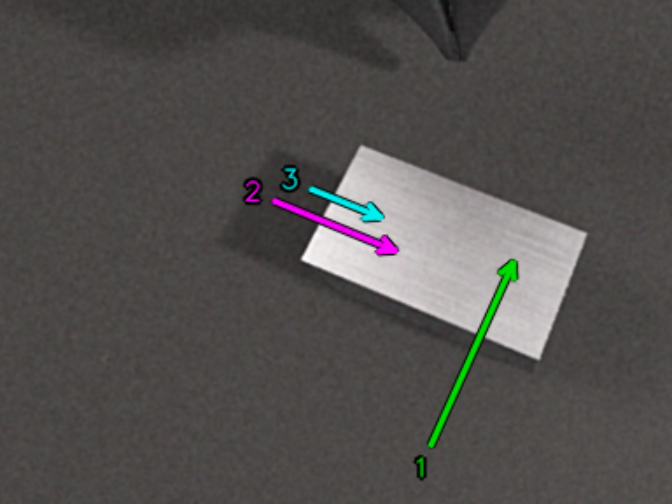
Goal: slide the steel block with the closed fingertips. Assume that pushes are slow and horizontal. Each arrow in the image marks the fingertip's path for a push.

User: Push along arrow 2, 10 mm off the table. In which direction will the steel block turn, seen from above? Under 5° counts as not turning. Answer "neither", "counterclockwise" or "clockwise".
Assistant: neither
